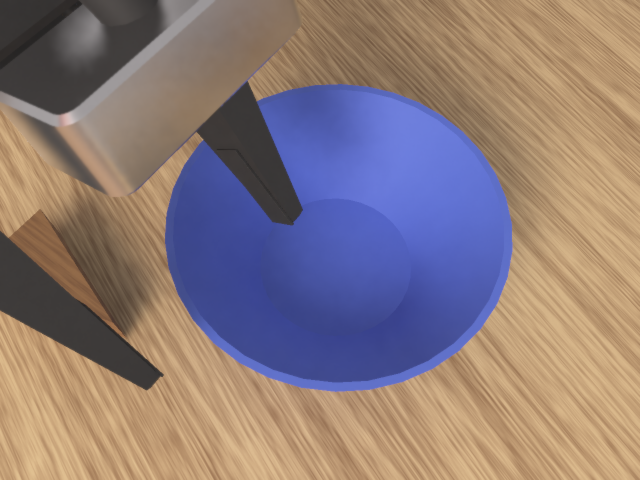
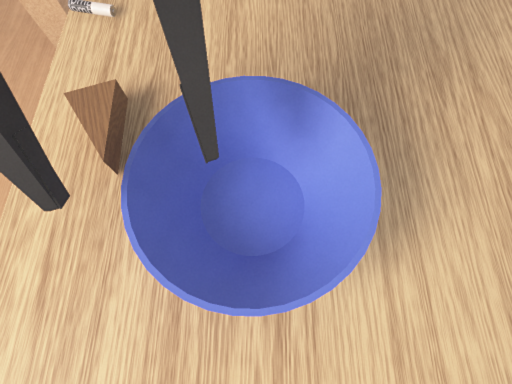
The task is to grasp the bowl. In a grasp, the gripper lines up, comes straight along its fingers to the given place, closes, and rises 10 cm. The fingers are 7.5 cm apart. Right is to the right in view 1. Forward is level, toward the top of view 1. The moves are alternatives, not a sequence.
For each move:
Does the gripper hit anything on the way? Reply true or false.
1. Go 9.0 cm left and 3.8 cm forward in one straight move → false
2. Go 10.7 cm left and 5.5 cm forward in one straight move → false
